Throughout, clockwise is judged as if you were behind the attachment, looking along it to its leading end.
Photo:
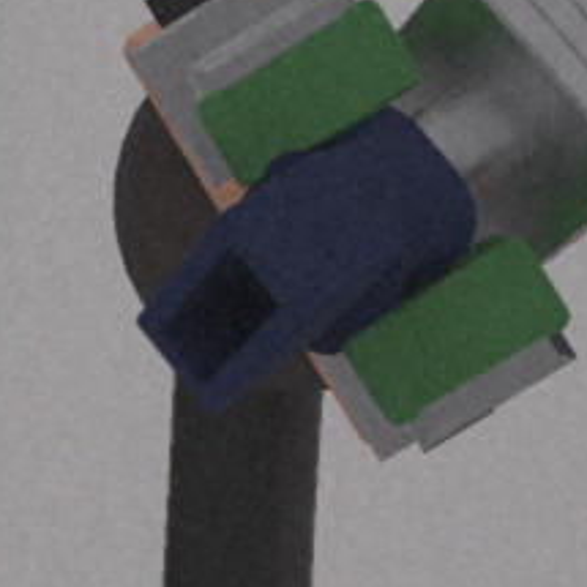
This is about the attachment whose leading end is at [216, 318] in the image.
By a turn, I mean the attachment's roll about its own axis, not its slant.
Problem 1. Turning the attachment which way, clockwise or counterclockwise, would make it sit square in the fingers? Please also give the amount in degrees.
Counterclockwise, 13°
